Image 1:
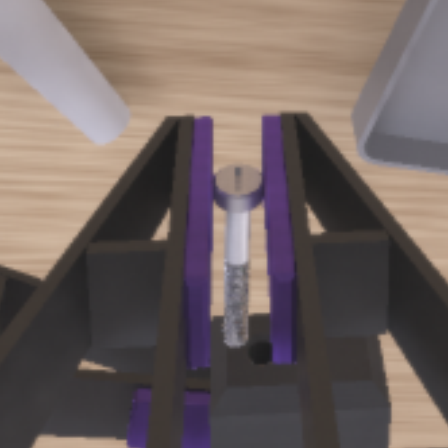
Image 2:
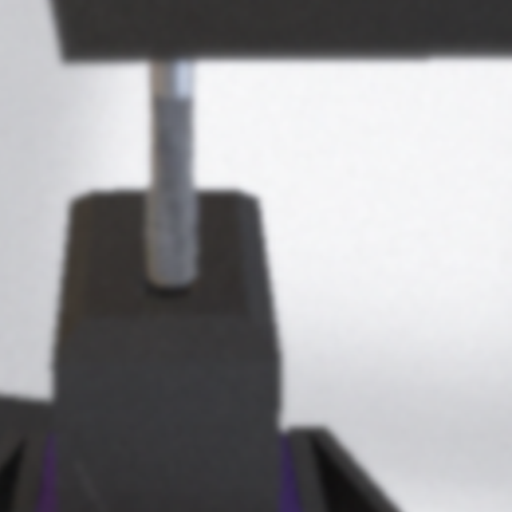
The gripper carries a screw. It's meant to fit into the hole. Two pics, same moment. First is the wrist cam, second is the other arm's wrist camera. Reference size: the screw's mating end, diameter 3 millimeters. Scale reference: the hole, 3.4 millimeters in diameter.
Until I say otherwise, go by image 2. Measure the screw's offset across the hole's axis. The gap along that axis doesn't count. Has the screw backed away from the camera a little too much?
No
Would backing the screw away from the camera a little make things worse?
No
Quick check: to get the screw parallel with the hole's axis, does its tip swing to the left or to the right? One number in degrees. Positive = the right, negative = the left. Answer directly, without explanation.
0.4
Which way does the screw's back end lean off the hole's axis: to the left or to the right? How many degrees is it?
right, 0.4°
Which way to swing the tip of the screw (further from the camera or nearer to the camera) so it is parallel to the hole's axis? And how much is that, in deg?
further, 1.6°
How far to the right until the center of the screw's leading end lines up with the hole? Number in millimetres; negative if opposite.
0
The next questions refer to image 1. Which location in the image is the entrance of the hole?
(262, 349)
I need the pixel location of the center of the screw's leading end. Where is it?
(235, 337)
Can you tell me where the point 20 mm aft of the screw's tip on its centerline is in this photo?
(238, 204)
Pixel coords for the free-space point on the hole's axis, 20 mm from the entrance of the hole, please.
(261, 217)
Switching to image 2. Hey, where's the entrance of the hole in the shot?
(167, 279)
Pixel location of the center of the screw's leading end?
(172, 273)
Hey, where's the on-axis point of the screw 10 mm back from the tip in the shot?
(172, 128)
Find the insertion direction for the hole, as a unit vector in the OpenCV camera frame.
[0.00, 0.93, 0.38]
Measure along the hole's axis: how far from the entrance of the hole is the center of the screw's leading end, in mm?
2 mm
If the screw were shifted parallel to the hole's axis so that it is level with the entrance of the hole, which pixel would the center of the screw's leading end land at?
(172, 306)
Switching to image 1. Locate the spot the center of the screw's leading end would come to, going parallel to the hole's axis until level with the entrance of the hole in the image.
(236, 352)
